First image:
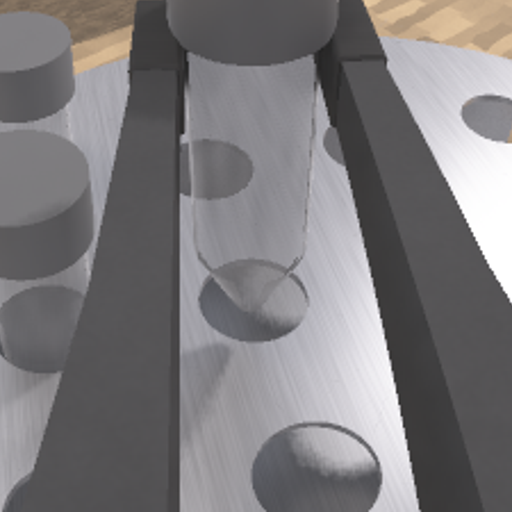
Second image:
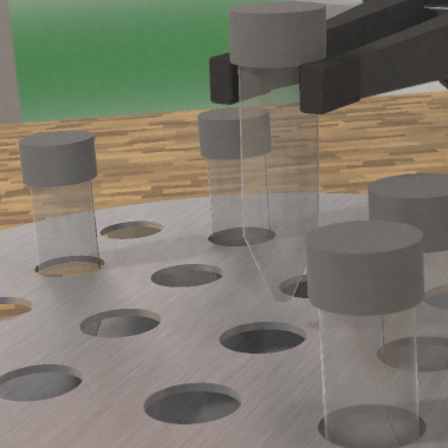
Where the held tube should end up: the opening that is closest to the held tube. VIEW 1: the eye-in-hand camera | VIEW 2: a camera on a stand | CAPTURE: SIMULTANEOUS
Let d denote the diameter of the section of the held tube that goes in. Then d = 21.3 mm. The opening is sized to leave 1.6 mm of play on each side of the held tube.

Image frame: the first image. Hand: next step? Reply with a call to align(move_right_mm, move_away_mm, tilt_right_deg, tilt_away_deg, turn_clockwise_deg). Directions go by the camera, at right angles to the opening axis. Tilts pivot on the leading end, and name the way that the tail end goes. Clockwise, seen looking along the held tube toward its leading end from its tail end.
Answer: align(0.9, 8.2, 3, 0, 0)
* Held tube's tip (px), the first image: x=249, y=302
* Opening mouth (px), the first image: x=253, y=298
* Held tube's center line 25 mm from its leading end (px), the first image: x=250, y=220
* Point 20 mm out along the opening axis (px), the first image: x=259, y=239
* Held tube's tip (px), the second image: x=282, y=298
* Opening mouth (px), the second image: x=262, y=337
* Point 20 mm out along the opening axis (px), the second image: x=258, y=269
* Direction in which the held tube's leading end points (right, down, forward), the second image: [0.04, 0.96, 0.27]
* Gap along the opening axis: 0.91 cm
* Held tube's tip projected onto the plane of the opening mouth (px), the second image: x=284, y=329
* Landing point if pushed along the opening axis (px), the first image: x=246, y=327
